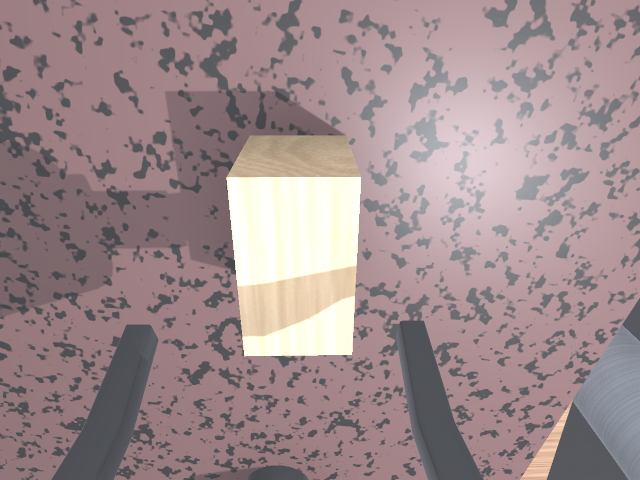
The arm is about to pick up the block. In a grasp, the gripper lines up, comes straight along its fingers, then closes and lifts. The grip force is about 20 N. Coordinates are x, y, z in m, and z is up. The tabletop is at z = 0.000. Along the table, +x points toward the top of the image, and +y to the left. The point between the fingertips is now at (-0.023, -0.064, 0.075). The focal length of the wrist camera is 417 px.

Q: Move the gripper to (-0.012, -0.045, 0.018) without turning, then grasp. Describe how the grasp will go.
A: A finger hits the block on the way in.

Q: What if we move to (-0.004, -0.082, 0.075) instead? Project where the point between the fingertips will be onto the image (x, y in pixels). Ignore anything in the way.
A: (341, 276)

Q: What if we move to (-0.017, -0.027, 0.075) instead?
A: (145, 317)

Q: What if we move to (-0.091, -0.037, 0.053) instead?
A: (222, 428)

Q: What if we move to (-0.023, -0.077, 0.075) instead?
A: (321, 330)
